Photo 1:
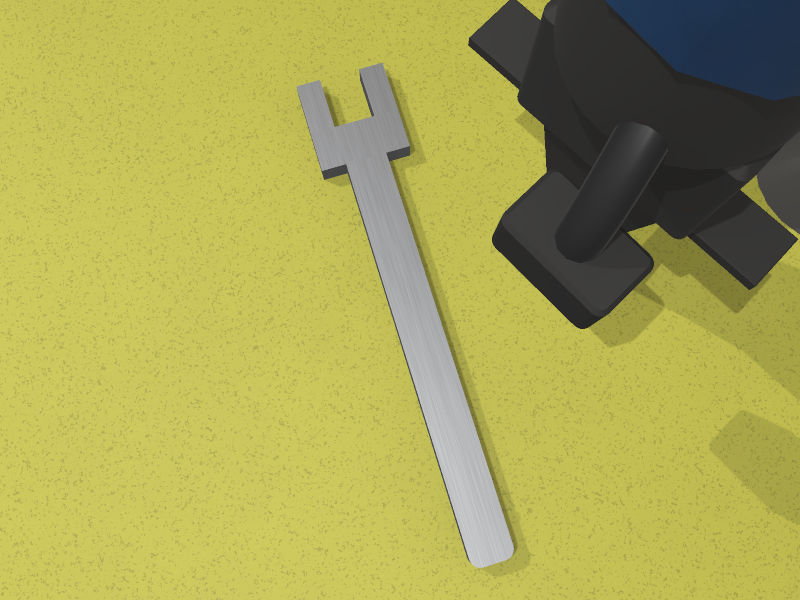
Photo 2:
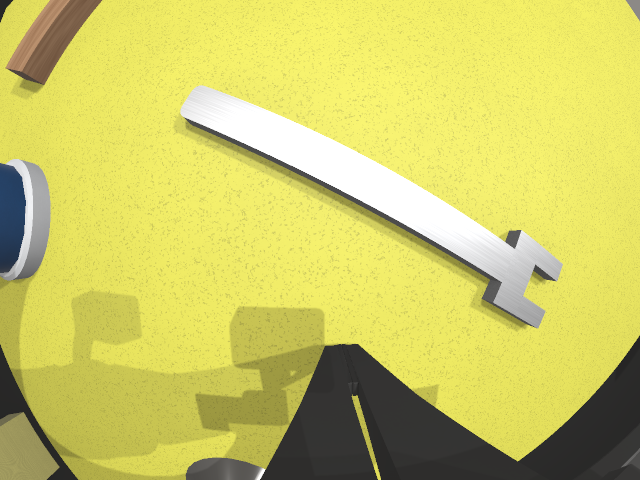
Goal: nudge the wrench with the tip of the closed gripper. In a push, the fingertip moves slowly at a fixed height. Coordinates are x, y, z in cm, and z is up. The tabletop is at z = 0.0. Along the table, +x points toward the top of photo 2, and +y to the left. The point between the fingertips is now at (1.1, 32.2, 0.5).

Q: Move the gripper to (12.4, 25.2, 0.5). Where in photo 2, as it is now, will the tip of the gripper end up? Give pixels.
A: (464, 133)

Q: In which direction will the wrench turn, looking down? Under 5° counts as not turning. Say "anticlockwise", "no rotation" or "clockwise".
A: anticlockwise
